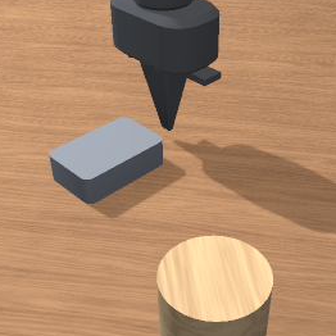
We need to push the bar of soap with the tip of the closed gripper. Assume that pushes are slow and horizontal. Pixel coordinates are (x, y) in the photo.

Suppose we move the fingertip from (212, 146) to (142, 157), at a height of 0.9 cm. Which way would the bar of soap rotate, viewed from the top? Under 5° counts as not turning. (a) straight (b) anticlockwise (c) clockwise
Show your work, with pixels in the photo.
In the photo, it goes mostly left.
The center of mass is at (108, 158).
The push's line passes through the center of mass.
Pushing left, through the center of mass, slides it with almost no turn.
Answer: a
